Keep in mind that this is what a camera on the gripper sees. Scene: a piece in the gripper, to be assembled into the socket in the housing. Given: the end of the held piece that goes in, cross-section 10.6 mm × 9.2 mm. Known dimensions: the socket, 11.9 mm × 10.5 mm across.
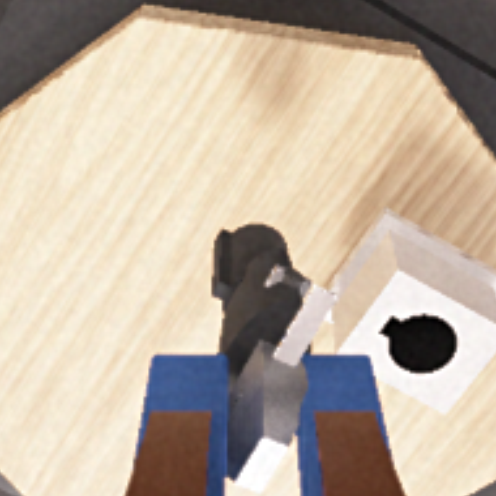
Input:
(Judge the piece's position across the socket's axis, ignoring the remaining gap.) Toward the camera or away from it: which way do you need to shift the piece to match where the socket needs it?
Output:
Away

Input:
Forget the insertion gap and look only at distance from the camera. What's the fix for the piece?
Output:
Move it away from the camera.

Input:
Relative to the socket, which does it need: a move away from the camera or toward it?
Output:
away

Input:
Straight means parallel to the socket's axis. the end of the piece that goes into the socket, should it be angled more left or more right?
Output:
right

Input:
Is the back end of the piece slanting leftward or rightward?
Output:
It slants rightward.

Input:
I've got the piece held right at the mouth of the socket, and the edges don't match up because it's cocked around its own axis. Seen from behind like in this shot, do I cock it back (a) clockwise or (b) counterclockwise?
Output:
a

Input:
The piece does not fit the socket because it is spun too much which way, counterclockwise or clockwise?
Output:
counterclockwise

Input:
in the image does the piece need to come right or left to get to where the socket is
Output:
right

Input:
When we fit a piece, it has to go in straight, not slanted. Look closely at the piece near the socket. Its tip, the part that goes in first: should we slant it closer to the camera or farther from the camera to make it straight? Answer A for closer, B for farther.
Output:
B

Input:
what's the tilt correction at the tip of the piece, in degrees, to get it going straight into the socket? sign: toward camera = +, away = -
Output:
-1.5°

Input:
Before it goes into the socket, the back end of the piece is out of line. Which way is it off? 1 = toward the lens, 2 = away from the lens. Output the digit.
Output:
2
